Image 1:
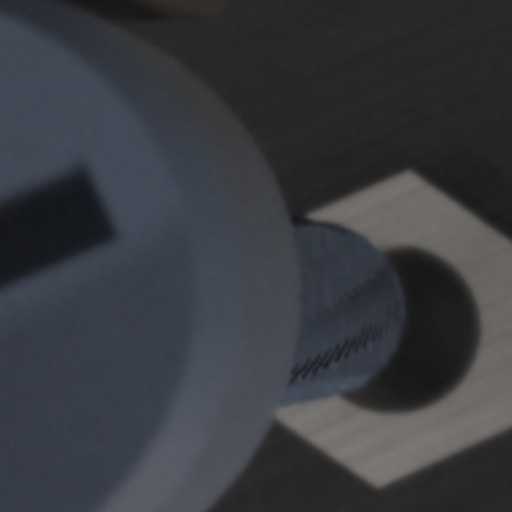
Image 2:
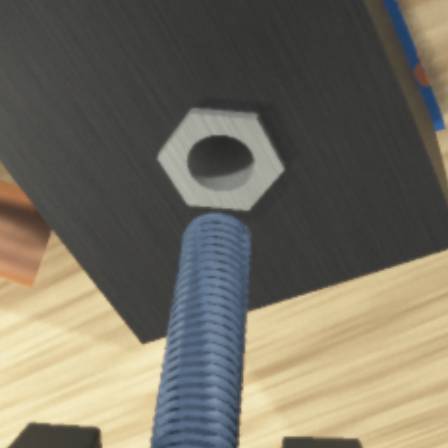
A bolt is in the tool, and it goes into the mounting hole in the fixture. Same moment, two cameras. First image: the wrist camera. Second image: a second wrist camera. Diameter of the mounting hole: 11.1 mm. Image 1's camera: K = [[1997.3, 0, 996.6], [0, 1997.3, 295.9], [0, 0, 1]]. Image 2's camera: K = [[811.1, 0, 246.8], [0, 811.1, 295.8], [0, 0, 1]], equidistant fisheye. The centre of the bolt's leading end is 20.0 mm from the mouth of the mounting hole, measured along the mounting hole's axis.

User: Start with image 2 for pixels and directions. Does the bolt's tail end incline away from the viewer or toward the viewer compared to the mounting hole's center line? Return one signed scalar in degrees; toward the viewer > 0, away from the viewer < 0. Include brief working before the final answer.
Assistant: Tip at (217, 239)
30 mm back along its center line: (199, 403)
If it were straight, that would be at (197, 403)
The difference has a component of 0.4 px away from the viewer
At about 5.44 px/mm, that's 0.4 / 5.44 = 0.1 mm
Its tail end leans asin(0.1 / 30) = 0° that way
=> 0
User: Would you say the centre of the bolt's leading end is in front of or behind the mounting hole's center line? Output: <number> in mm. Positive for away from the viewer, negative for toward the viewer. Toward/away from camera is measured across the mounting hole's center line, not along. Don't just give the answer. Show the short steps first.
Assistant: Tip at (217, 239), mounting hole at (220, 163)
Gap along the axis ≈ 20.0 mm
Pushed straight in, it lands at (227, 161)
Its miss has a component of 3.5 px toward the viewer
Scale that way ≈ 5.13 px/mm
Offset = 3.5 / 5.13 = 0.7 mm
=> -0.7
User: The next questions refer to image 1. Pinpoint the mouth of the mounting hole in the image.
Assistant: (393, 328)
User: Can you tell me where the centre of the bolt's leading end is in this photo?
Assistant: (315, 310)
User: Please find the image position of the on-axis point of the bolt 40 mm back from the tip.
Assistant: (58, 300)
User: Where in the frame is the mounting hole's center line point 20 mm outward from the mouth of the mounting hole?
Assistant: (324, 331)
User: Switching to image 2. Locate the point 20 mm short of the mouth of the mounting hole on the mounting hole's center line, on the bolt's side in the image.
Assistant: (209, 241)
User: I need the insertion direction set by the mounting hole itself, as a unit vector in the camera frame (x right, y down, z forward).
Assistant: [0.05, -0.68, 0.73]
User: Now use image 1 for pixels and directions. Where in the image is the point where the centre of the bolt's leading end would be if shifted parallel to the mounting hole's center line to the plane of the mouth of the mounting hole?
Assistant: (385, 310)
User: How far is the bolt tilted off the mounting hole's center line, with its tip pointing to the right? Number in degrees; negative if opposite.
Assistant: 0
